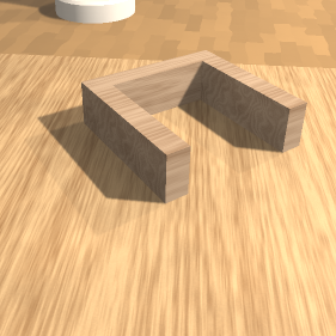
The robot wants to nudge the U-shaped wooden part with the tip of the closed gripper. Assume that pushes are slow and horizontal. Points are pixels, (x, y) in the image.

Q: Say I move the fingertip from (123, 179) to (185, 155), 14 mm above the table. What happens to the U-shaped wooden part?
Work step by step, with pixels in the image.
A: In the image, it goes mostly right.
The center of mass is at (178, 106).
The push's line passes below the center of mass.
Pushing right, below the center of mass, turns it counterclockwise.
Answer: It slides, and turns counterclockwise by about 20° (seen from above).
